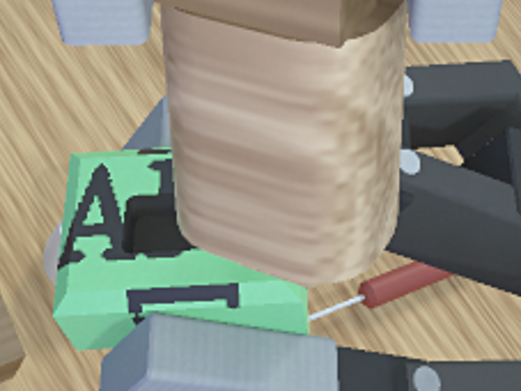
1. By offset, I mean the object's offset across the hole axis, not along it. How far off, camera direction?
12.8 mm too close to the camera.
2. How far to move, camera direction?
12.8 mm away from the camera.
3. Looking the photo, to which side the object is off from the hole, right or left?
Right
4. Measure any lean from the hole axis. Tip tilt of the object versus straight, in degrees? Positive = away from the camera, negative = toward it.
-22.0°
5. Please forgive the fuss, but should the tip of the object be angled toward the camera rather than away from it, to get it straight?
No
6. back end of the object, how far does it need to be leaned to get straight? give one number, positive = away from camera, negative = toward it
-22.0°
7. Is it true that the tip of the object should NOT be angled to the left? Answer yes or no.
yes
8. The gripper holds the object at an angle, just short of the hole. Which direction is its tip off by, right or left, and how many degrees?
Left, 11.0 degrees
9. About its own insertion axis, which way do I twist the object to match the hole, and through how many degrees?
Counterclockwise, through 26.2 degrees.
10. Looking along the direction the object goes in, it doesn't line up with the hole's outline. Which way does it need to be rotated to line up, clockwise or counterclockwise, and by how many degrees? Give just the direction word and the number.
counterclockwise 26.2
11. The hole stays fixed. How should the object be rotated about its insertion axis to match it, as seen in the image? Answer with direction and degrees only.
counterclockwise 26.2 degrees
